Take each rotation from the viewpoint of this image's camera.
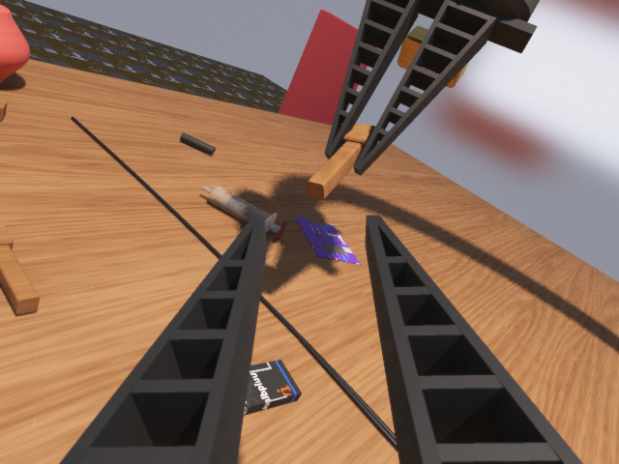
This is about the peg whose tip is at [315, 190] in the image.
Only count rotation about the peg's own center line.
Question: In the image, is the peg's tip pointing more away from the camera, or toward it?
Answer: toward
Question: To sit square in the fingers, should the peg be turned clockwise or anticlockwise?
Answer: clockwise
